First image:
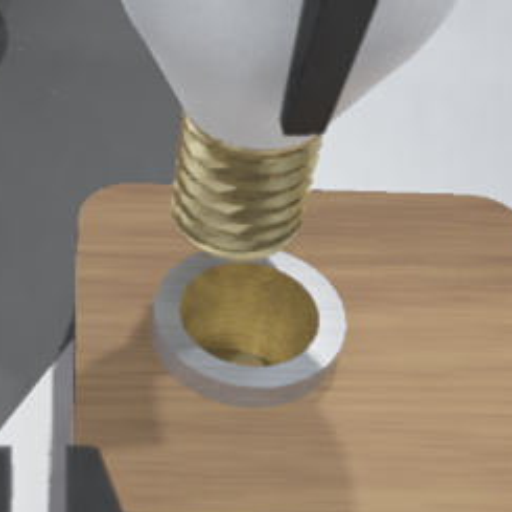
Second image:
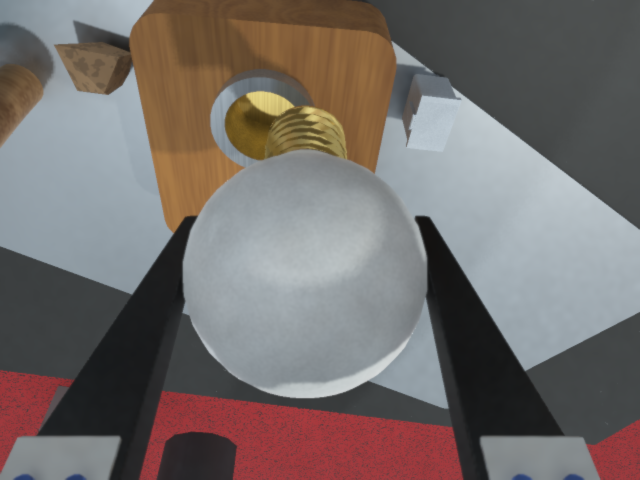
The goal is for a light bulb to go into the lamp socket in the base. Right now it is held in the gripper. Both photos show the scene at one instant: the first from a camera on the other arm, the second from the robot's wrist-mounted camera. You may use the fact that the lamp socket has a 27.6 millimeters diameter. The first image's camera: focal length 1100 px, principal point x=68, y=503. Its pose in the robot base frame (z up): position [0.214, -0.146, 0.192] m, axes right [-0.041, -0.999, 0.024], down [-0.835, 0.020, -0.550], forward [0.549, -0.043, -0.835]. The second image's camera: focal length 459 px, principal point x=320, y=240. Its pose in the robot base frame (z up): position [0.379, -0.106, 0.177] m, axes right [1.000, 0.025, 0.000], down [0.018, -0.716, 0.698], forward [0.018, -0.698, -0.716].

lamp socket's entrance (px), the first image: x=249, y=312
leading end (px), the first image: x=234, y=218
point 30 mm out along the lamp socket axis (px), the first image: x=277, y=191
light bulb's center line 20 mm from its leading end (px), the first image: x=251, y=131
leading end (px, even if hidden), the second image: x=305, y=139
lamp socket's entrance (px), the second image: x=264, y=128
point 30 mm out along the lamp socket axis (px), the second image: x=255, y=180
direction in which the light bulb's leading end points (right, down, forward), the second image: [-0.02, -0.70, 0.72]
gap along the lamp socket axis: 10.5 mm
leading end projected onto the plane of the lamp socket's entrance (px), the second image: x=306, y=122
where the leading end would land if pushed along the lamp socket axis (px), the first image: x=227, y=258
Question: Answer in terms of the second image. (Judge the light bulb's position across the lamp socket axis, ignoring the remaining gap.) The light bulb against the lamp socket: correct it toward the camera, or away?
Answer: away
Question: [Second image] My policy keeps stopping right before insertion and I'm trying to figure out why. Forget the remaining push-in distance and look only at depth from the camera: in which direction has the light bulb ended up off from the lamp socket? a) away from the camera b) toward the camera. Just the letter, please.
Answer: b
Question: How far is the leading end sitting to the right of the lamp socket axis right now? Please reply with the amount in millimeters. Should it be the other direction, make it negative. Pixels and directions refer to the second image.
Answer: +14.5
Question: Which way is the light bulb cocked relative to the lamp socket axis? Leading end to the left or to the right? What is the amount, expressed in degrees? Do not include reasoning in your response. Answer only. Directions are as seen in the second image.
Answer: 1.3 degrees left
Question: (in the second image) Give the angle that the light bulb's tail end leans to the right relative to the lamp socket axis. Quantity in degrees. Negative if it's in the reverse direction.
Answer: +1.3
